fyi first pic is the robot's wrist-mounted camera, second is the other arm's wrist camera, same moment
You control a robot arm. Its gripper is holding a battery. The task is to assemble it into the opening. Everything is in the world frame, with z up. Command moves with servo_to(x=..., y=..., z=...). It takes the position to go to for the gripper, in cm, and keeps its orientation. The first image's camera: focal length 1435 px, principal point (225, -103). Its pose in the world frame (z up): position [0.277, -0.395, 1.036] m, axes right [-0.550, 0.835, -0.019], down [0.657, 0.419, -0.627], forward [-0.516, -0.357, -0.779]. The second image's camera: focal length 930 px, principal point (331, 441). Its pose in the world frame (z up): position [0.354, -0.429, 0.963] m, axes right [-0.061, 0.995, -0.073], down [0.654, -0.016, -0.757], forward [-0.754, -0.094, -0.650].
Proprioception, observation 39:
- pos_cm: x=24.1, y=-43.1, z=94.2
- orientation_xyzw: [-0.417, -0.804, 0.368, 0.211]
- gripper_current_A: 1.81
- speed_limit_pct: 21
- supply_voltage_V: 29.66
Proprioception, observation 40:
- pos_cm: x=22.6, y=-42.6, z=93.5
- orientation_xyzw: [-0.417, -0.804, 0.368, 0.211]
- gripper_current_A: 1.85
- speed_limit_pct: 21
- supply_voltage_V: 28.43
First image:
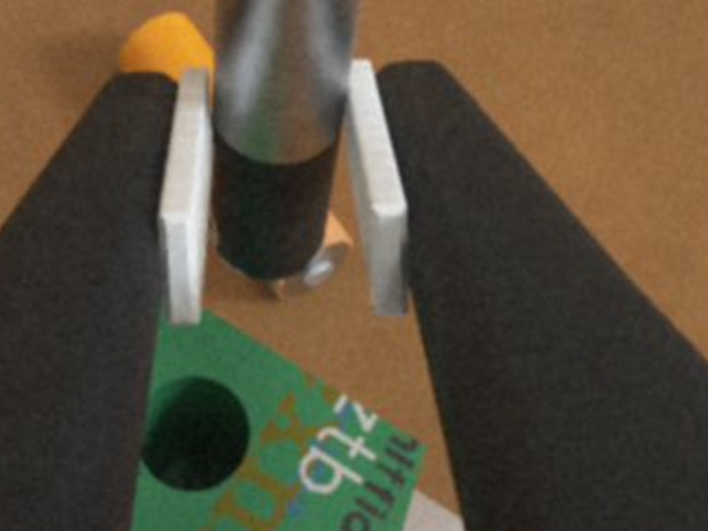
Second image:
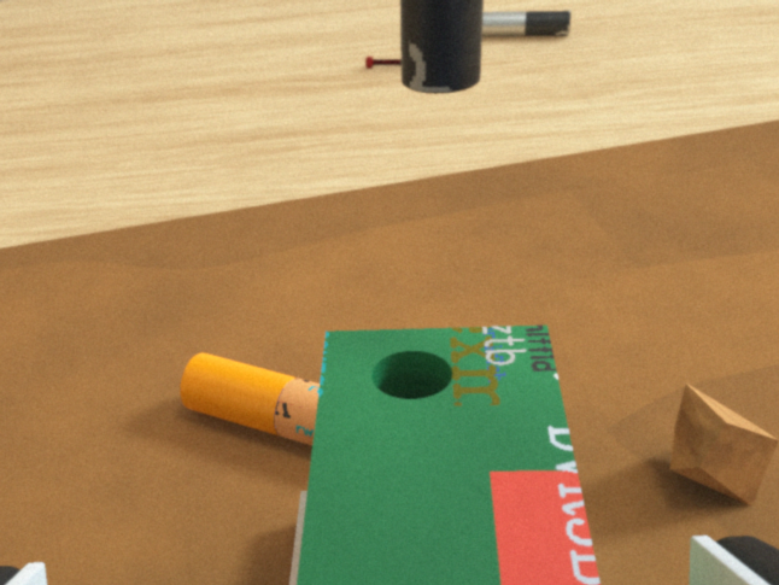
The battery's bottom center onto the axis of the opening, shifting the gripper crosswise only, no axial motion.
servo_to(x=23.4, y=-43.1, z=93.5)
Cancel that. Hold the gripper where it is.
servo_to(x=22.6, y=-42.6, z=93.5)
